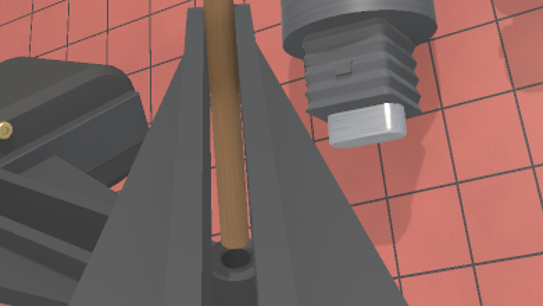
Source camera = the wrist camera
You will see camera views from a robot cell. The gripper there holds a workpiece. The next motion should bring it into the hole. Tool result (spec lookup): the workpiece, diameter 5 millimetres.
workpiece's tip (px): [235, 240]
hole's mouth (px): [236, 256]
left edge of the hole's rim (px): [221, 257]
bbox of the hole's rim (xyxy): [221, 246, 250, 266]
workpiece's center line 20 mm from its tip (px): [227, 135]
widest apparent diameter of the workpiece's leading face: 28 px
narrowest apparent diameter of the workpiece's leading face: 16 px
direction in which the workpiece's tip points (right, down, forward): [0.05, 0.97, 0.22]
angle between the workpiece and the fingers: 96.1°
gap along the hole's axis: 0.45 cm
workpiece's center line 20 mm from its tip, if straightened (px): [227, 142]
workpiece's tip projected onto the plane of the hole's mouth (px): [236, 261]

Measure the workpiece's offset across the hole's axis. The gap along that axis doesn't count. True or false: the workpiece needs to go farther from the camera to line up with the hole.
True

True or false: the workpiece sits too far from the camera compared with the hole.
False

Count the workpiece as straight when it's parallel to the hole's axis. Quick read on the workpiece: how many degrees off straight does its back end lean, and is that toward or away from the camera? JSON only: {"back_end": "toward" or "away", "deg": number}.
{"back_end": "away", "deg": 6.2}

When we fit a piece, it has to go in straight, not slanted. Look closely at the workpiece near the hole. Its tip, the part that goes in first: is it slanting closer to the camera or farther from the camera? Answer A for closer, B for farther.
A
